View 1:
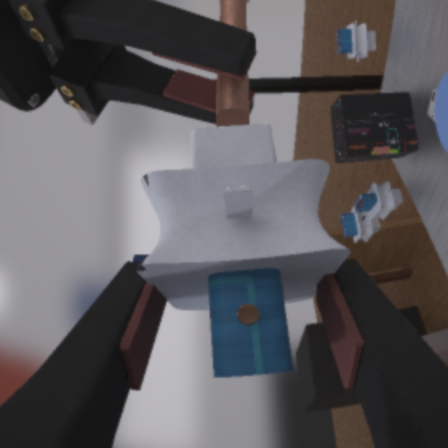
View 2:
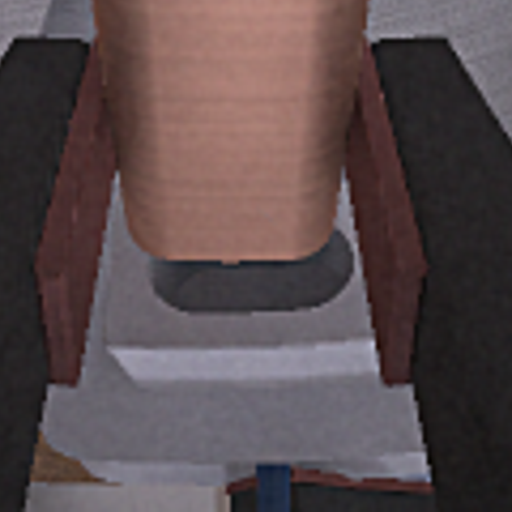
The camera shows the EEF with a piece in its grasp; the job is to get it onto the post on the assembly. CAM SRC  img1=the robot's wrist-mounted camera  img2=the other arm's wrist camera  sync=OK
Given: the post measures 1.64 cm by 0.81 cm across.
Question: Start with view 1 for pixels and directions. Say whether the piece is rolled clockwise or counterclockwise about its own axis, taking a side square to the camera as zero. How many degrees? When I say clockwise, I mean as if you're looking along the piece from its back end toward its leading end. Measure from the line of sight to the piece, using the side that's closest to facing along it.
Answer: clockwise, 0.8 degrees
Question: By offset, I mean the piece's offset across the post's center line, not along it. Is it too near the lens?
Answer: Yes
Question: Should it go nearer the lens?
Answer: No
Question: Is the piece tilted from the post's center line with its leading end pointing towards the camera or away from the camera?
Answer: away
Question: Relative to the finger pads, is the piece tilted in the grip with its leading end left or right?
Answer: left
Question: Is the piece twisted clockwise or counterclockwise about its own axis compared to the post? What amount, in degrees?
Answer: counterclockwise, 0.3 degrees
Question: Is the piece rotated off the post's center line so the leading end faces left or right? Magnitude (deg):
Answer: left, 4.0 degrees
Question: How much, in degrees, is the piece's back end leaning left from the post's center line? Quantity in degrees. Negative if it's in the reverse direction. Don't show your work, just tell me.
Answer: -4.0
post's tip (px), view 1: (232, 126)
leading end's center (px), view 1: (232, 157)
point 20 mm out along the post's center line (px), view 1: (233, 203)
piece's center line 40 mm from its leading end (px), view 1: (248, 337)
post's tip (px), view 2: (230, 218)
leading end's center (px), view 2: (250, 265)
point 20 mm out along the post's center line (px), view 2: (230, 308)
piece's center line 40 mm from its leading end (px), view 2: (280, 372)
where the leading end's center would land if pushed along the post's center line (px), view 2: (251, 218)
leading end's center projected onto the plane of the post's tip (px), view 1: (232, 123)
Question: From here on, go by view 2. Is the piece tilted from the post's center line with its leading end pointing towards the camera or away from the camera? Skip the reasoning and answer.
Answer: towards
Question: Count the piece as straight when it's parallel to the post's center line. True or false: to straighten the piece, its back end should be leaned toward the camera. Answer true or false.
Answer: true
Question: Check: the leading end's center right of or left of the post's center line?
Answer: right
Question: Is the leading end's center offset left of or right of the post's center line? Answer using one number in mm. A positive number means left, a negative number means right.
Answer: -2
